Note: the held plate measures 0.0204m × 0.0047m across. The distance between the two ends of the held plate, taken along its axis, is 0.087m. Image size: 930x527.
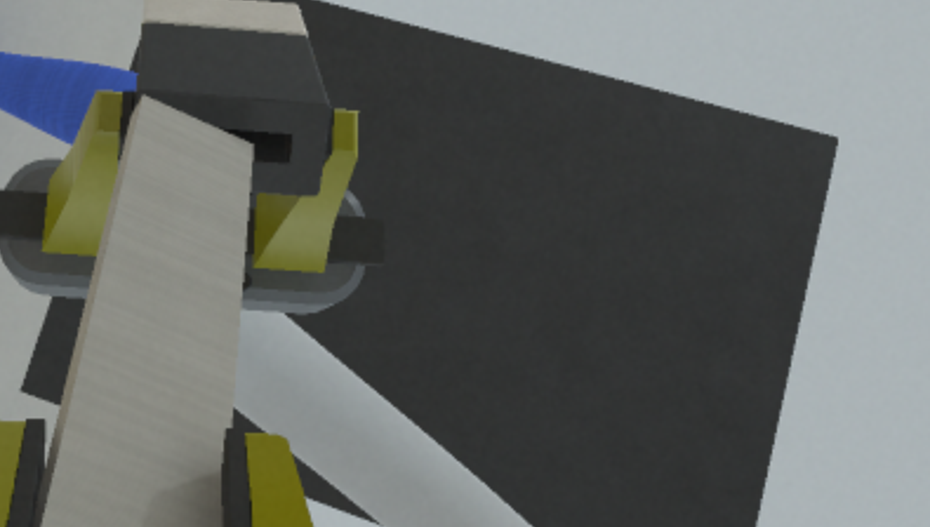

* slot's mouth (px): (229, 144)
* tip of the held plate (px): (192, 129)
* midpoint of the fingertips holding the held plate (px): (134, 451)
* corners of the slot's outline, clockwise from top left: (168, 124), (292, 134), (288, 164), (165, 154)
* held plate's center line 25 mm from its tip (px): (177, 223)
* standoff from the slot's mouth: 4.8 mm
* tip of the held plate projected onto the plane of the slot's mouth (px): (192, 118)

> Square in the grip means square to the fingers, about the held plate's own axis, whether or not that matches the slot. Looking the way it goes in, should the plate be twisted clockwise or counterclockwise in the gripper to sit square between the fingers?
It should be twisted counterclockwise in the gripper.

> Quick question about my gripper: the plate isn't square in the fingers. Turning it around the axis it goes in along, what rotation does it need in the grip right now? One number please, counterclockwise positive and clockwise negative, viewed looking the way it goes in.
21.5°

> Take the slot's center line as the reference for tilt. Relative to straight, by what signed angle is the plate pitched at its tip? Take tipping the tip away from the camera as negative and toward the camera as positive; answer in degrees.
+9.8°

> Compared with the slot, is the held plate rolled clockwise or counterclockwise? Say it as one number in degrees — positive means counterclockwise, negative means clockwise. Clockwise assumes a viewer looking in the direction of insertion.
-20.7

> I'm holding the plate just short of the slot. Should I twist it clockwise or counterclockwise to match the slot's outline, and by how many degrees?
Counterclockwise, 20.7 degrees.

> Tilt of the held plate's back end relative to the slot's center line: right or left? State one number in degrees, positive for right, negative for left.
-6.5

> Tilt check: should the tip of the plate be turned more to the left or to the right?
left

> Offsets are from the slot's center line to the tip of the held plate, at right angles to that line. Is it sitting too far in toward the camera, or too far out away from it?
Too far in toward the camera

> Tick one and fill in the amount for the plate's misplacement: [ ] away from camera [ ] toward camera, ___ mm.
Toward camera, 5.4 mm
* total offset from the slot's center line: 8.0 mm
